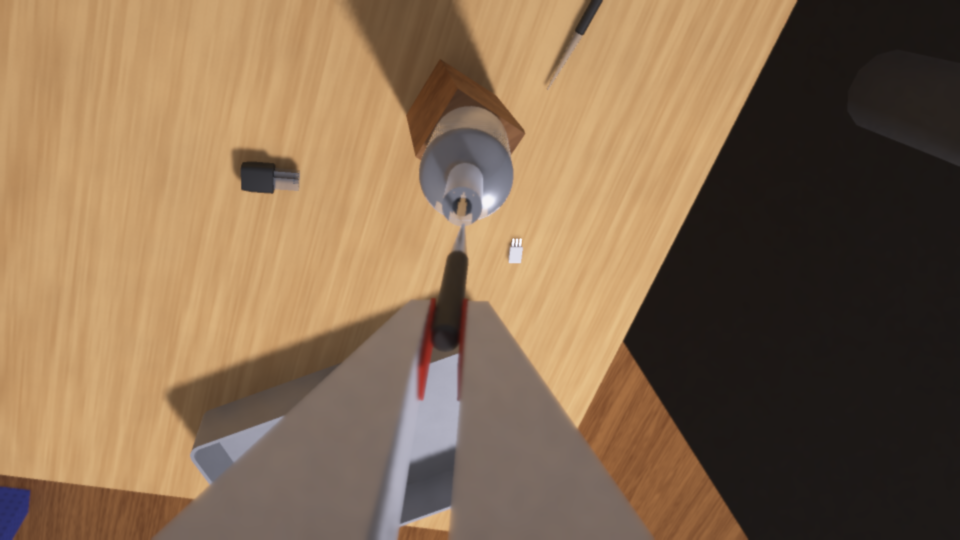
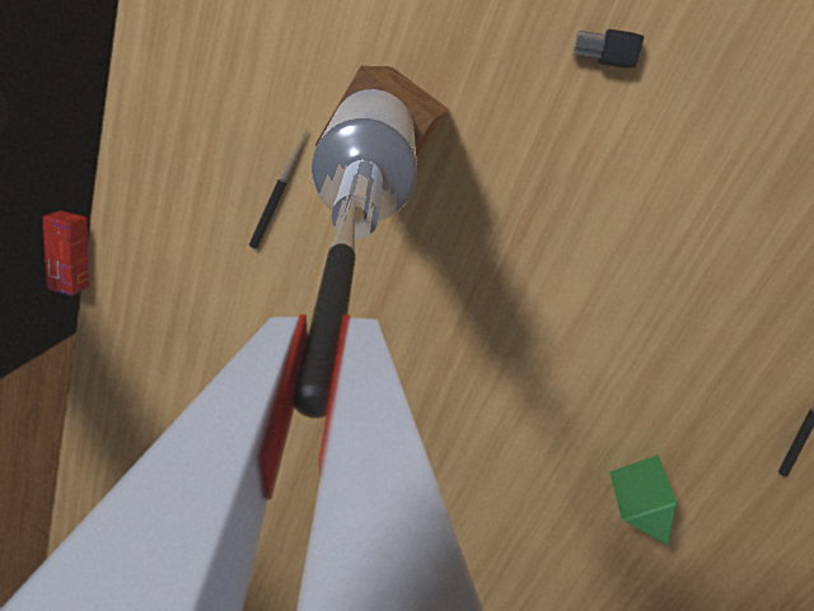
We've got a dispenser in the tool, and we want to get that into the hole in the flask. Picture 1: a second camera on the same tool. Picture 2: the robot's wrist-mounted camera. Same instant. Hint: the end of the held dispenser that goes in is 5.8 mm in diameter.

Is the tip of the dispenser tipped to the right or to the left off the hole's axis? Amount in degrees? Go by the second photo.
Left, 1°

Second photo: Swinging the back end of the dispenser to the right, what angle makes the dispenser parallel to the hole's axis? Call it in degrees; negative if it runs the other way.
-1

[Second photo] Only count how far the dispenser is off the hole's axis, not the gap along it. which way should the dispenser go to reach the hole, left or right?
right

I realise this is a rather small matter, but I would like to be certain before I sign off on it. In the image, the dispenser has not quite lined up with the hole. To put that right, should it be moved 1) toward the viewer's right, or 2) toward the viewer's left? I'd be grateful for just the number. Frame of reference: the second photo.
1

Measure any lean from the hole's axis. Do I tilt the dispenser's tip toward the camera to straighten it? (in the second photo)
No.

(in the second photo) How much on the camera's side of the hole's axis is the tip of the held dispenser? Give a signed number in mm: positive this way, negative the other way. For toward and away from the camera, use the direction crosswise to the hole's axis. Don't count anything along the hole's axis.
5.8

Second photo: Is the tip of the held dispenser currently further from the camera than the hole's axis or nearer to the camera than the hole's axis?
Nearer

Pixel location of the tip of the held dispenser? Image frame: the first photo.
[463, 225]

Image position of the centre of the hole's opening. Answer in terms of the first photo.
[462, 206]

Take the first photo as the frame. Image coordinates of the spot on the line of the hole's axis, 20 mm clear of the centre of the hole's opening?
[459, 224]

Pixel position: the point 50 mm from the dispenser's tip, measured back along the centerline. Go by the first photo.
[455, 274]

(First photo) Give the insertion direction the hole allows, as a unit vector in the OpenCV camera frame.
[0.01, -0.36, 0.93]

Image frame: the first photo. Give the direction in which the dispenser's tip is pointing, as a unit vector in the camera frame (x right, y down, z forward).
[0.02, -0.33, 0.94]

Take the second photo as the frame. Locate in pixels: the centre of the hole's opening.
[355, 217]

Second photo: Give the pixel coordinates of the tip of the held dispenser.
[352, 198]

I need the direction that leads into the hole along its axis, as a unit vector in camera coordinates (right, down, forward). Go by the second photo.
[-0.01, -0.48, 0.88]

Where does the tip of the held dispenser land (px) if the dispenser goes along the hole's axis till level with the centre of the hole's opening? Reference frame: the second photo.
[353, 197]

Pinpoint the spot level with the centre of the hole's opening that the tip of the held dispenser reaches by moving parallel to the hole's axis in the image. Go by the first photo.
[463, 224]
